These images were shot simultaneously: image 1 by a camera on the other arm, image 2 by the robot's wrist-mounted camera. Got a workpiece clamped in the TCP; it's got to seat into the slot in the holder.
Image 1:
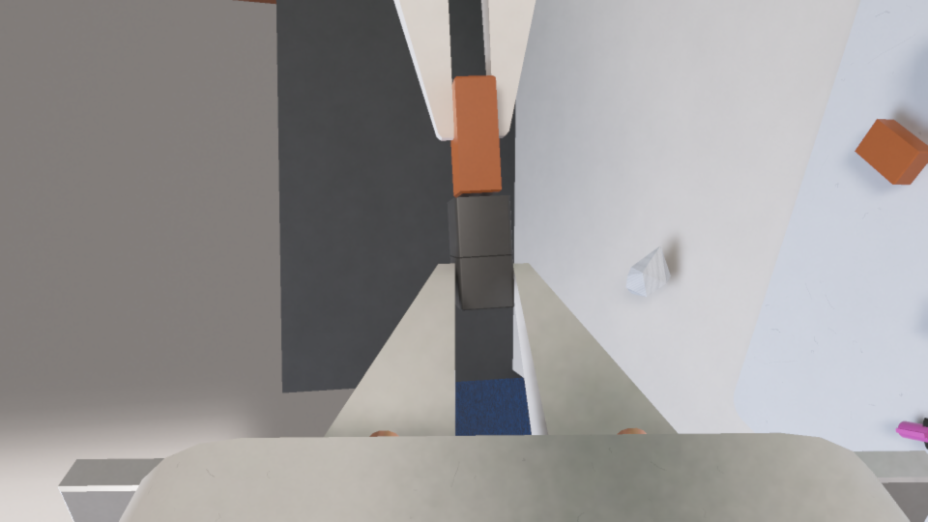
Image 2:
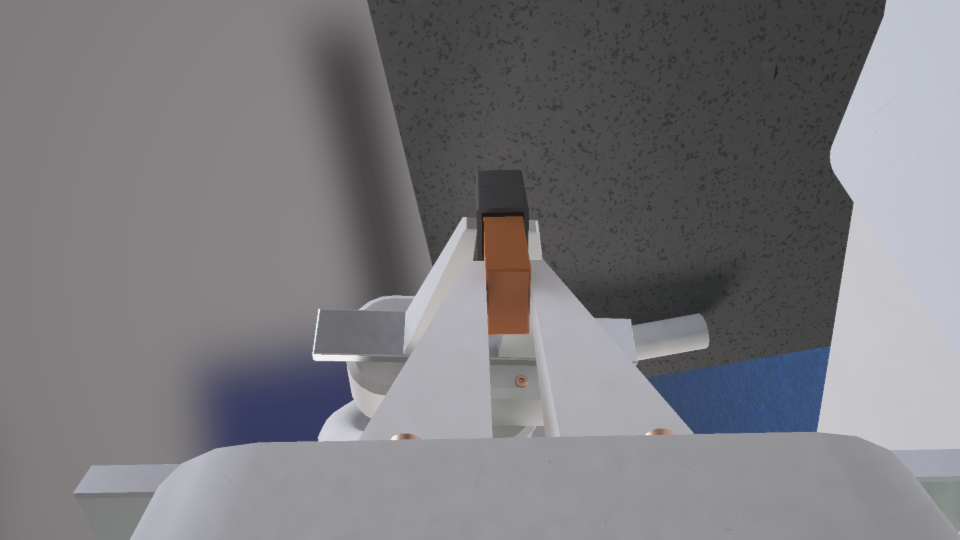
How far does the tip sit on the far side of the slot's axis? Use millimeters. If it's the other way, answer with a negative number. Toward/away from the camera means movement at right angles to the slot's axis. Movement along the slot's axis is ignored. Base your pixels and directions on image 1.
0.0
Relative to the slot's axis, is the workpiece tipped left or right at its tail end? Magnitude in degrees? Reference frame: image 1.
0.0°
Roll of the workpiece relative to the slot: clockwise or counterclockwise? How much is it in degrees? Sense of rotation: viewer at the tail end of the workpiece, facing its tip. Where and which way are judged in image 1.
0.0°
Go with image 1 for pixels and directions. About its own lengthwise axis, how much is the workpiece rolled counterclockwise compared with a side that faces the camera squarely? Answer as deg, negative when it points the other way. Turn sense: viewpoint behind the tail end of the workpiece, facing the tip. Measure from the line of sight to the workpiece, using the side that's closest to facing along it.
7.4
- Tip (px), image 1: (476, 195)
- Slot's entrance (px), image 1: (476, 199)
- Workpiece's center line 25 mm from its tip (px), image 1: (471, 99)
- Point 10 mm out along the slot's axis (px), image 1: (474, 161)
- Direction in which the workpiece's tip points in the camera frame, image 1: [0.05, 1.00, 0.04]
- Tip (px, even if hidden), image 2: (502, 246)
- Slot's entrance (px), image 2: (502, 244)
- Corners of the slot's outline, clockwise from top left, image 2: (481, 212), (524, 212), (522, 274), (482, 275)
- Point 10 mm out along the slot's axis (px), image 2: (504, 262)
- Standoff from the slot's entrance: 1.1 mm
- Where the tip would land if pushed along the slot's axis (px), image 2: (502, 244)
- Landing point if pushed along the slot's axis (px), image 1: (476, 199)
